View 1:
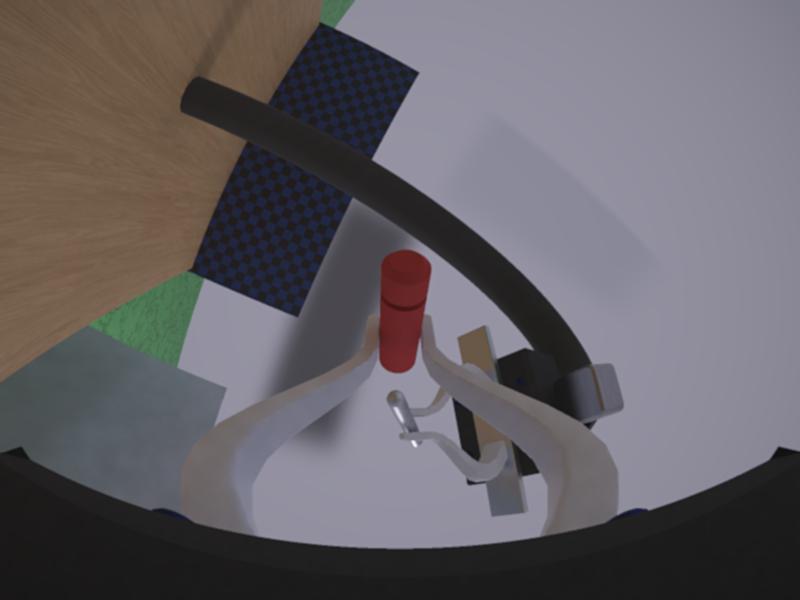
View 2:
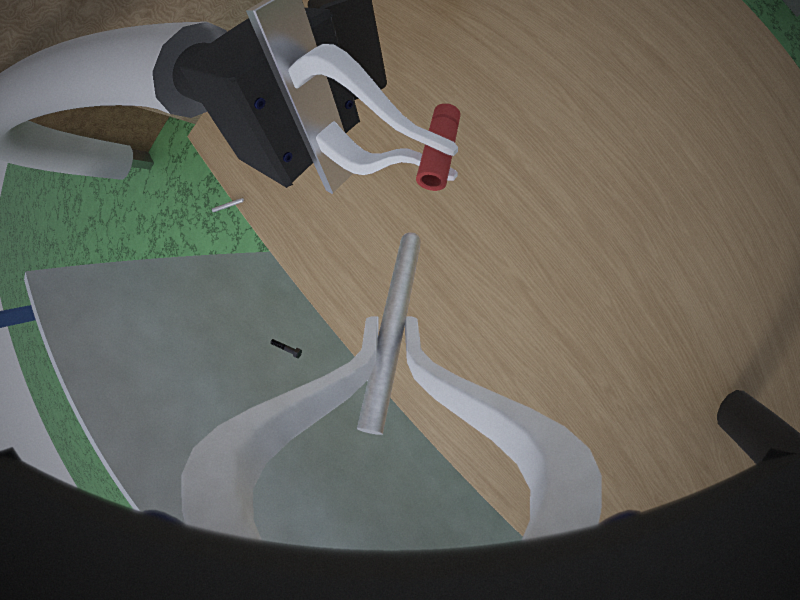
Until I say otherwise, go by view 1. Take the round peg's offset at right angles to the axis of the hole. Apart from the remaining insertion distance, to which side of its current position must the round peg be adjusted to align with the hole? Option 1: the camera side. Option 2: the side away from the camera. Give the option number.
2
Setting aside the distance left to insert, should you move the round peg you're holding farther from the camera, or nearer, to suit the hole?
Farther
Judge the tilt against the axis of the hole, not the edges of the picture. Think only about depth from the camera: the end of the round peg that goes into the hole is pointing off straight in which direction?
Toward the camera
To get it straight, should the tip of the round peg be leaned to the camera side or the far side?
Lean it 5° to the far side.
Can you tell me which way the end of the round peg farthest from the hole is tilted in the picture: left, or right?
Right
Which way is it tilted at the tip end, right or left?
left
